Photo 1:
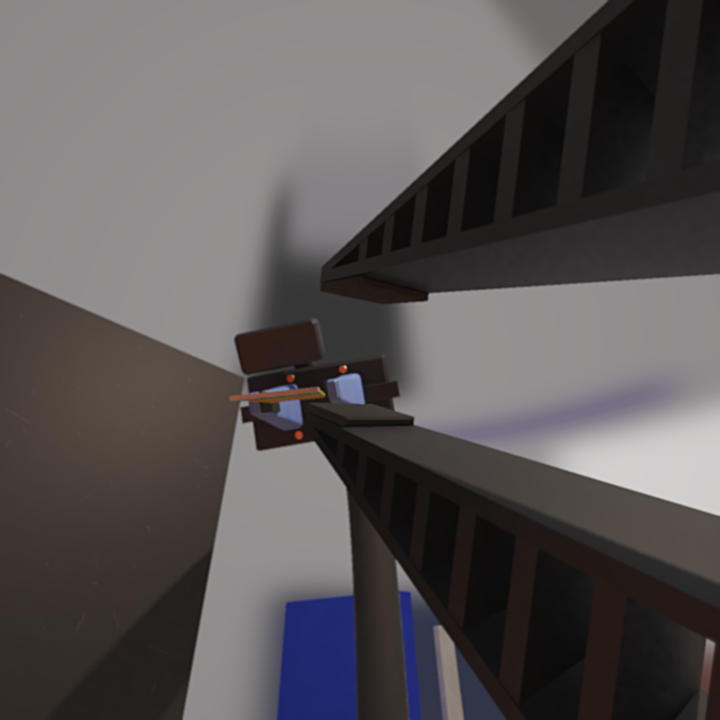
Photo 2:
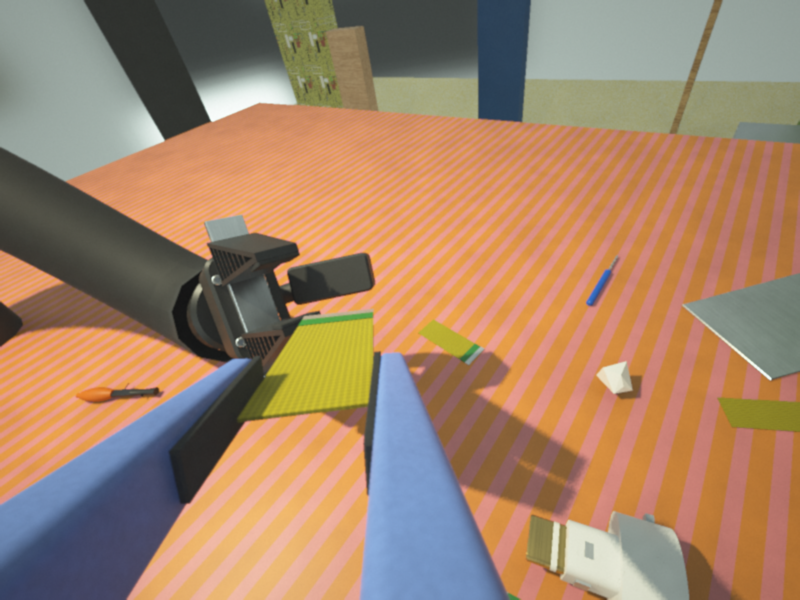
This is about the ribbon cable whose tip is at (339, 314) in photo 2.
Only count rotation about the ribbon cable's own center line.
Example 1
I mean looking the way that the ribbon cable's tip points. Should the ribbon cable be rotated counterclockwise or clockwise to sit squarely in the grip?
Clockwise

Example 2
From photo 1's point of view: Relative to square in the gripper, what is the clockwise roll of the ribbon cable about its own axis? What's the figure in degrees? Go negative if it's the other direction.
3

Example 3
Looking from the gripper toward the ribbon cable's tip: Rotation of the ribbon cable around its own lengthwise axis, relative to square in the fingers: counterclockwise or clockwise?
Counterclockwise
